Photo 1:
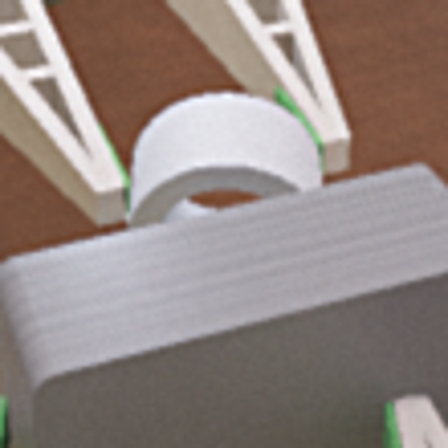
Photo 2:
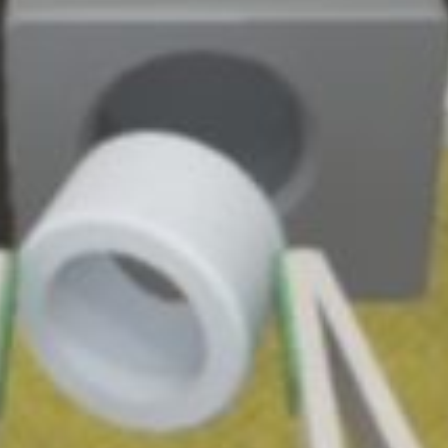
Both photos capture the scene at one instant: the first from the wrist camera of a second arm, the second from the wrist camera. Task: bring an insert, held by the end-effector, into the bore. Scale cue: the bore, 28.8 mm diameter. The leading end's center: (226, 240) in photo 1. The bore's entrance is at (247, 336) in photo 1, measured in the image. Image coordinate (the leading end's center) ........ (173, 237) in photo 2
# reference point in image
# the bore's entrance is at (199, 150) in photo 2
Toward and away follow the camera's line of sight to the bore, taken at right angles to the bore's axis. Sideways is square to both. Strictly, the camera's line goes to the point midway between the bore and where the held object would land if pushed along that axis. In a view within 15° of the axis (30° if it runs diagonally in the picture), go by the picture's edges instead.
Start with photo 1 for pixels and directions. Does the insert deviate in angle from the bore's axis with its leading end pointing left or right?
left
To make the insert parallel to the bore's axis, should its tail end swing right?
no
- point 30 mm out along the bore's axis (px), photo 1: (171, 203)
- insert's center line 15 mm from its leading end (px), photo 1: (226, 169)
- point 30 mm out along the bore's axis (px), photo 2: (209, 333)
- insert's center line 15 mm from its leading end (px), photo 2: (127, 320)
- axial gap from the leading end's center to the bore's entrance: 17 mm
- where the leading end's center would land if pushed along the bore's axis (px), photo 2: (170, 141)
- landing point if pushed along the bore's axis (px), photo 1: (274, 319)
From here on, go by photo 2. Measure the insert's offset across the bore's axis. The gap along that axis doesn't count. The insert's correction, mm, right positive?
4 mm
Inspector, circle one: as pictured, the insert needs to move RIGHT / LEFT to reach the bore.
Right
